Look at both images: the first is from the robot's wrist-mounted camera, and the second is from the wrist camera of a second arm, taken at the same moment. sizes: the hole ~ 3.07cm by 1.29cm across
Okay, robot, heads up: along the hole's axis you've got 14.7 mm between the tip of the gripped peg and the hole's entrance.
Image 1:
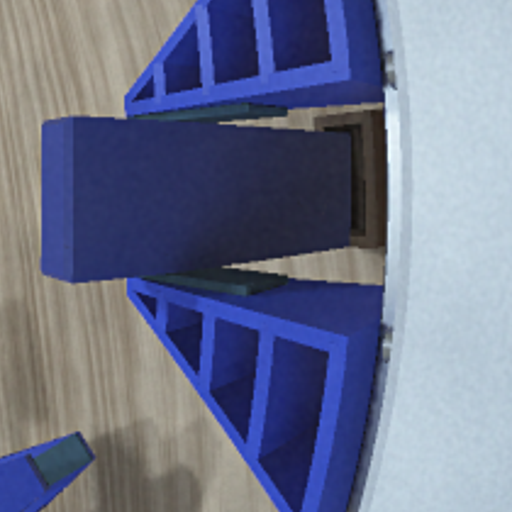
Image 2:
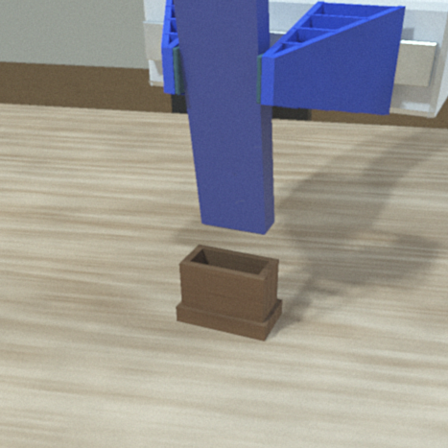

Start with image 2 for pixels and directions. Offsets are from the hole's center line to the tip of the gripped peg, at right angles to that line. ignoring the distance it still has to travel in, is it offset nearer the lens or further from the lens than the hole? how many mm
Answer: further from the lens, 3.3 mm
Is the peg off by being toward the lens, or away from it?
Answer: Away from the lens, 3.3 mm.
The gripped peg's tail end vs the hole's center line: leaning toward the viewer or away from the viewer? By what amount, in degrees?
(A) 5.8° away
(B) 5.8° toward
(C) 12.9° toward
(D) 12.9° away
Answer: B
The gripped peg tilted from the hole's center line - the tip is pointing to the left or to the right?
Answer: Right
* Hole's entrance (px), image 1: [345, 180]
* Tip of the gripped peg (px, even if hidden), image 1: [337, 190]
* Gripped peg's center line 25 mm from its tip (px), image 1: [281, 192]
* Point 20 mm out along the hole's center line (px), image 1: [314, 183]
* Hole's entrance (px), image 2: [229, 261]
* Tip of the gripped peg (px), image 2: [238, 225]
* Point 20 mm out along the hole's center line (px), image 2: [229, 216]
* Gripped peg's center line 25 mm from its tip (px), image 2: [233, 166]
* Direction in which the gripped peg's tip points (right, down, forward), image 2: [0.05, 0.74, 0.67]
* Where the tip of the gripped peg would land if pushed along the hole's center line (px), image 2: [238, 257]
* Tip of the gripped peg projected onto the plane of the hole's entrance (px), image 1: [359, 187]
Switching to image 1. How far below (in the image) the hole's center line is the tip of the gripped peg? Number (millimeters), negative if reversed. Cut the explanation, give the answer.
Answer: 2.3
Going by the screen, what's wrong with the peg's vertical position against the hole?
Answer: It's low
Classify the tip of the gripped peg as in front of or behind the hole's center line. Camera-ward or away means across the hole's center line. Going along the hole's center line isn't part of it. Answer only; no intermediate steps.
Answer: In front
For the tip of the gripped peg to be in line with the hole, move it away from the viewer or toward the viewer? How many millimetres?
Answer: 4.3 mm away
